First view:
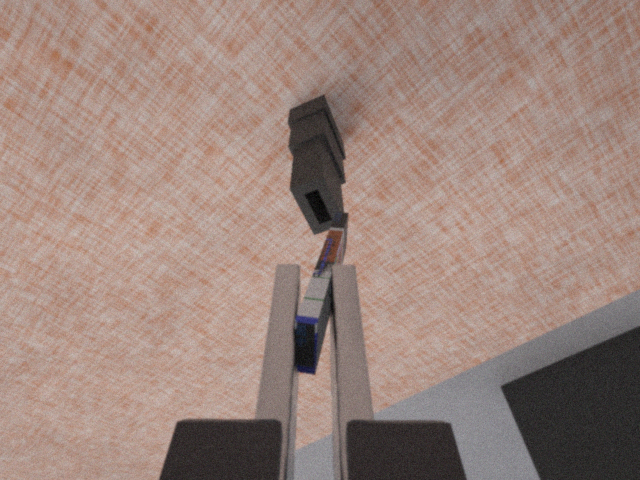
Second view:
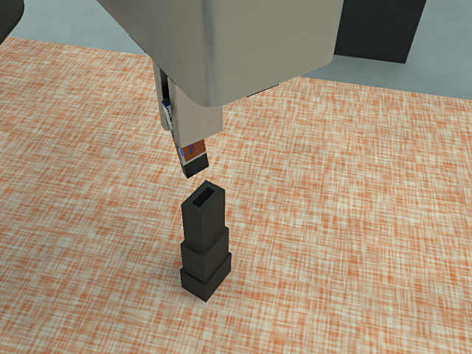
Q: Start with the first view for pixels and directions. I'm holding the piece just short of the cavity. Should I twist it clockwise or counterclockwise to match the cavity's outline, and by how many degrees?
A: Counterclockwise, 23.6 degrees.
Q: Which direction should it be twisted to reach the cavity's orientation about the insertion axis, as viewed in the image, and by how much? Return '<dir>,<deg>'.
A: counterclockwise,23.6
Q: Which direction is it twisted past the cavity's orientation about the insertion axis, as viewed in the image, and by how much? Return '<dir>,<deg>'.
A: clockwise,23.6
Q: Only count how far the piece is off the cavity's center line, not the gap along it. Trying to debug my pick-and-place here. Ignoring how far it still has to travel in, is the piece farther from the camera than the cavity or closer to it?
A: Farther
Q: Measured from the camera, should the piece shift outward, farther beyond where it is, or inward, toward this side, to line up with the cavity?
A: Inward
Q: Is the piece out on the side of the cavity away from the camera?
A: Yes
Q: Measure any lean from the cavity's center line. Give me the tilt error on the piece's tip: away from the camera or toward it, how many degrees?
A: Away from the camera, 12.8°
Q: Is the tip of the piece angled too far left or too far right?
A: Too far right
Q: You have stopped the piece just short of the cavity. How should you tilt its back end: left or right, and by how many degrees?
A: Right, 9.6°
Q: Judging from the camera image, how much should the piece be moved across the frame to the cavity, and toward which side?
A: 8.2 mm toward the left
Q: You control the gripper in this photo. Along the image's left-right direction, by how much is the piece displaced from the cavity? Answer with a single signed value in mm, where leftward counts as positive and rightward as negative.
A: -8.2 mm
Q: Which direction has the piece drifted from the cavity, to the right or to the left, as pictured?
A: It has drifted to the right.
